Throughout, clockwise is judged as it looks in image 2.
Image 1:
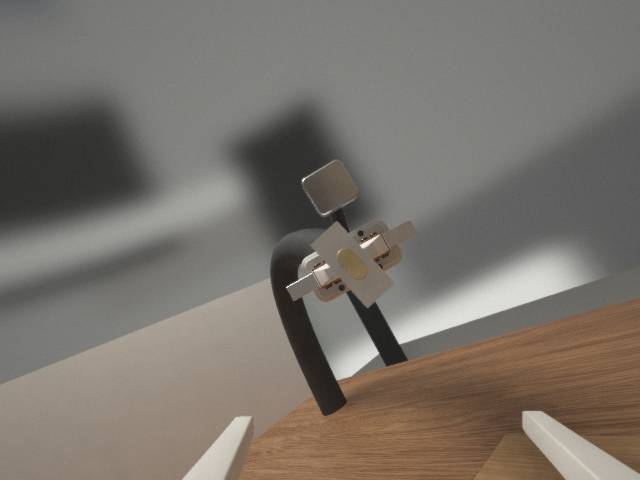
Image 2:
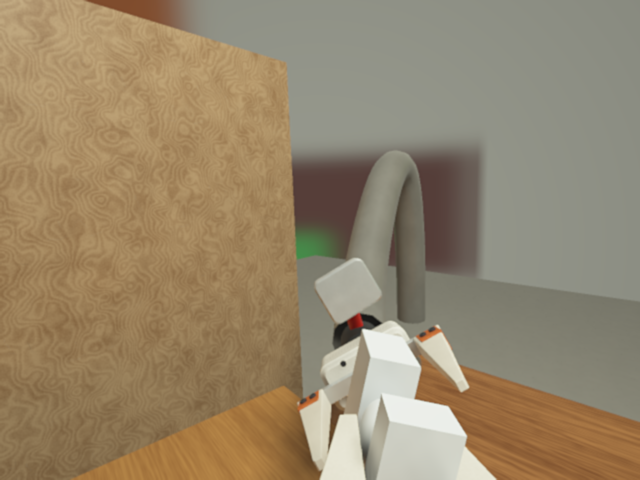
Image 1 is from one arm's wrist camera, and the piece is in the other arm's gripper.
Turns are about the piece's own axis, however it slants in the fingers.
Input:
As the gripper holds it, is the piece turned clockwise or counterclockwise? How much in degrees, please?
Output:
clockwise, 14°
